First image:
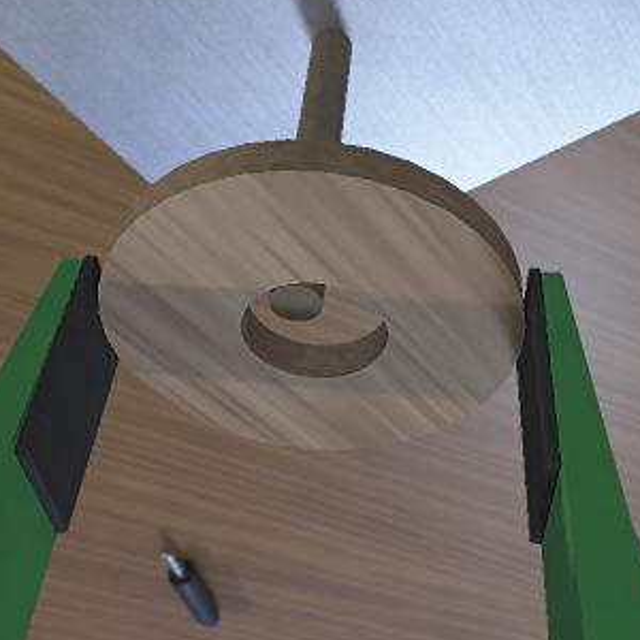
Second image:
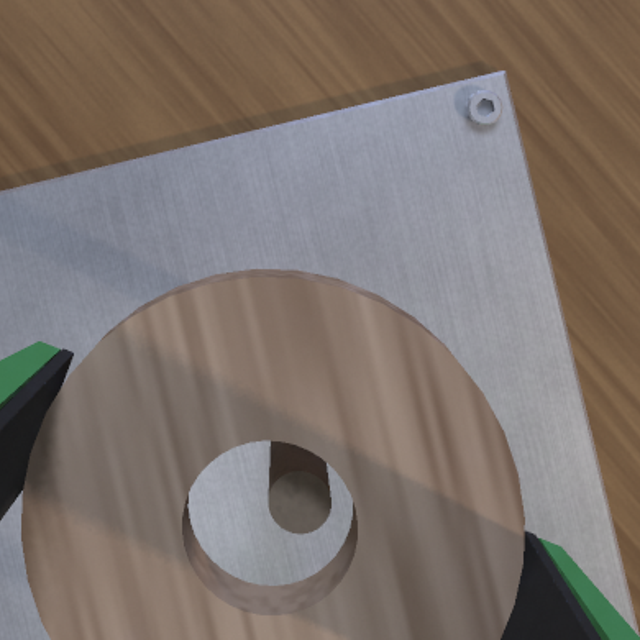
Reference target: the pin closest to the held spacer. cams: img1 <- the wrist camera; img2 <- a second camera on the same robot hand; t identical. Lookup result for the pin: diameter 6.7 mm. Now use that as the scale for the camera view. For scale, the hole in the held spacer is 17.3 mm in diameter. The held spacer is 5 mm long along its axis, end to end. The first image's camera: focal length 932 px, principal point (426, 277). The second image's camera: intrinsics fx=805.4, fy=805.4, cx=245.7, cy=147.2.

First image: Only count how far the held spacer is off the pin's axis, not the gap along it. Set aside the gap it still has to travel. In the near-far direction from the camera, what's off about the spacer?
It's too near the camera.

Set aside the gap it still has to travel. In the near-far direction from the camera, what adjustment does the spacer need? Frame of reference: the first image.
Move it farther from the camera.

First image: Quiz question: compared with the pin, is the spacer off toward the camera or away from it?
Toward it

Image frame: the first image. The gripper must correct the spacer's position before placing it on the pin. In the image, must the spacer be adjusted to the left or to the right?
To the left

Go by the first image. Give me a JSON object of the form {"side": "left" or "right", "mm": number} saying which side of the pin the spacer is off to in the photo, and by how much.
{"side": "right", "mm": 3}

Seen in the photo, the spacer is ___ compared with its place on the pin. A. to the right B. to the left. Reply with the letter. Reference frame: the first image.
A
